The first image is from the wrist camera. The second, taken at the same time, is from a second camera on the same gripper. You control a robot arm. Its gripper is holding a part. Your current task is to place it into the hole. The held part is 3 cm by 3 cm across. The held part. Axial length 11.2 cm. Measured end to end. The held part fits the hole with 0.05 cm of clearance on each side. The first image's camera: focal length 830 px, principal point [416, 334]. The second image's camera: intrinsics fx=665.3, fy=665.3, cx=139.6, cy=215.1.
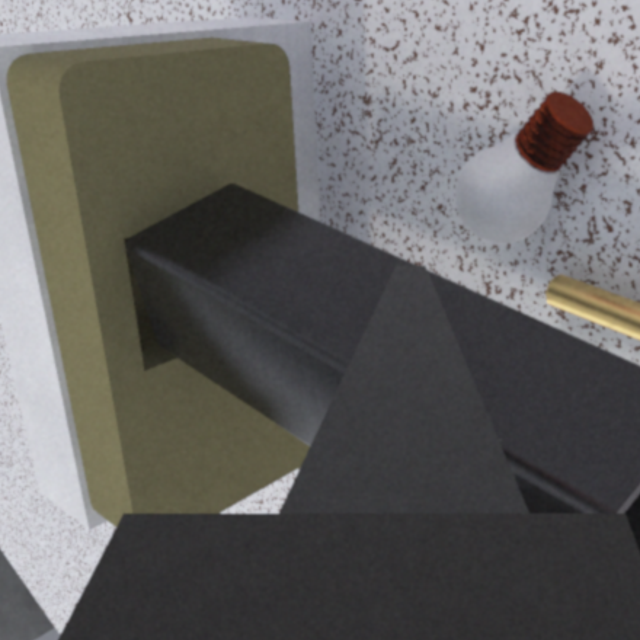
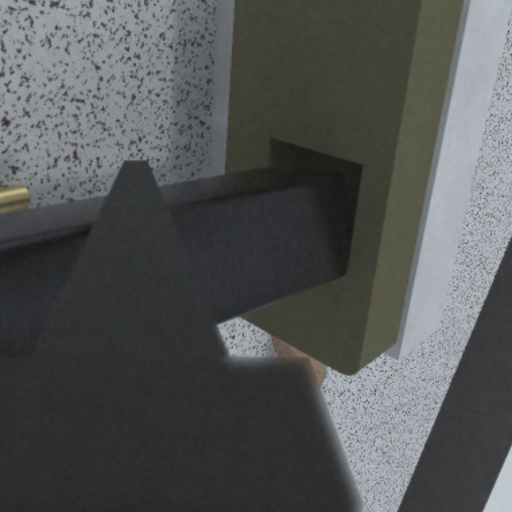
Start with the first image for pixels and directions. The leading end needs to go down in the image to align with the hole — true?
Yes
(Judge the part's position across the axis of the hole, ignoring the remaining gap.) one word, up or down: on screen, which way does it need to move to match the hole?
down
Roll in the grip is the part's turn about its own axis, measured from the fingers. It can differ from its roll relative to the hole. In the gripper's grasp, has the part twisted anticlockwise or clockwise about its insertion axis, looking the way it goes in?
Anticlockwise
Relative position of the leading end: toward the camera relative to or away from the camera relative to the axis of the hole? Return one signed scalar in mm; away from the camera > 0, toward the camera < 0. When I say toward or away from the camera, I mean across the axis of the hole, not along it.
-2.9
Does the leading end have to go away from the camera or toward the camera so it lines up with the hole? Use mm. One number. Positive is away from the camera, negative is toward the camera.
2.9
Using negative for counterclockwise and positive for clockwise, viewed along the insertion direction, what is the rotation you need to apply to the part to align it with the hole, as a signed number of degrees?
+14°
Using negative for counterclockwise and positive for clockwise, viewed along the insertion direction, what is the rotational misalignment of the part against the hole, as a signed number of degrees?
-14°
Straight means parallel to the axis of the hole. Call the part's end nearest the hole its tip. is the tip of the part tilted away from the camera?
no
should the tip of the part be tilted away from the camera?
yes
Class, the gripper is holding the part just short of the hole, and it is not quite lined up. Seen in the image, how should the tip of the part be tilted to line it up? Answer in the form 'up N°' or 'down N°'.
down 6°
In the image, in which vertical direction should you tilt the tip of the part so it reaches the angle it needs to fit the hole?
Down
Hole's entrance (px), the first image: [194, 287]
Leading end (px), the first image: [198, 266]
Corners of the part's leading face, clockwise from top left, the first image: [122, 240], [237, 179], [261, 287], [161, 351]
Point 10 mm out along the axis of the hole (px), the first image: [221, 298]
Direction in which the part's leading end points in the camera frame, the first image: [-0.75, -0.38, 0.53]
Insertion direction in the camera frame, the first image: [-0.75, -0.28, 0.60]
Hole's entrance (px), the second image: [308, 201]
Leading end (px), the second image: [300, 220]
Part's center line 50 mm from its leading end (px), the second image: [177, 253]
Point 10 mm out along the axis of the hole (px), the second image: [286, 210]
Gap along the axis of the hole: 2.3 mm
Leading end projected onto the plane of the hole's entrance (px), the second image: [305, 218]
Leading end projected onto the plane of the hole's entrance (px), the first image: [192, 264]
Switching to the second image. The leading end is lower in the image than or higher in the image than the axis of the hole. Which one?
Lower
